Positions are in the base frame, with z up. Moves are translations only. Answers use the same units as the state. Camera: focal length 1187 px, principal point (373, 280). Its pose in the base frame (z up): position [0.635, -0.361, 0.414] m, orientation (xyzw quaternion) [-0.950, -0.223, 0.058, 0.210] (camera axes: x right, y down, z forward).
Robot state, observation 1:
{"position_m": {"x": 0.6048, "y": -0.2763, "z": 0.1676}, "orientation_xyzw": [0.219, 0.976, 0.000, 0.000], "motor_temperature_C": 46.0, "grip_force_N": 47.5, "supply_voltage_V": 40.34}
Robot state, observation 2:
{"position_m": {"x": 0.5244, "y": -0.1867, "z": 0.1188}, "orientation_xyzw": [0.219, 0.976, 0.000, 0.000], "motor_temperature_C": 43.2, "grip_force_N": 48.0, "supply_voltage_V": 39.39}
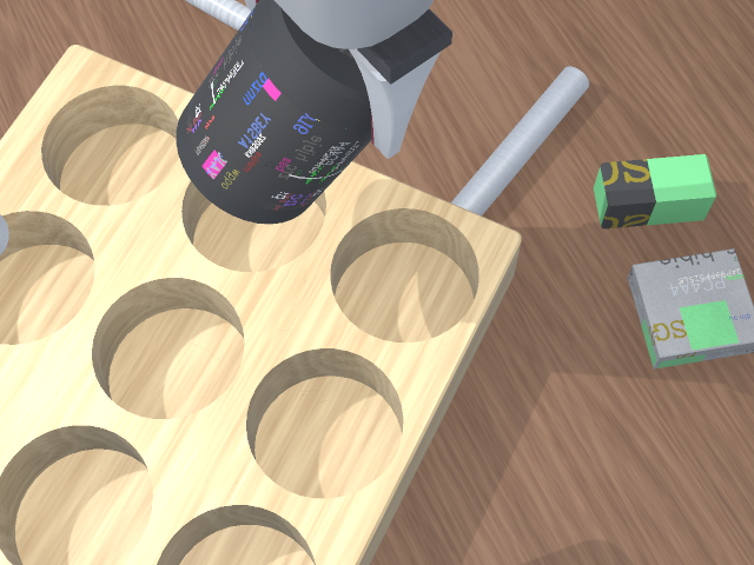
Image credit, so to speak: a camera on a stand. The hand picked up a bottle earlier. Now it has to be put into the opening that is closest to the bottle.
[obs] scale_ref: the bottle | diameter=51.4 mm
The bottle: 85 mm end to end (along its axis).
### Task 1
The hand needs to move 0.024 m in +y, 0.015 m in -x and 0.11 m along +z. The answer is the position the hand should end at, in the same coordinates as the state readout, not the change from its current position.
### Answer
{"x": 0.5094, "y": -0.1627, "z": 0.2288}

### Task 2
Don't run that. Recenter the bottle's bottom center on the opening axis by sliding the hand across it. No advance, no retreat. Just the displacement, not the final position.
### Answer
{"x": -0.0064, "y": 0.0057, "z": 0.0000}

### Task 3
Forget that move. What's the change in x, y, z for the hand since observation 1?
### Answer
{"x": -0.0804, "y": 0.0896, "z": -0.0488}
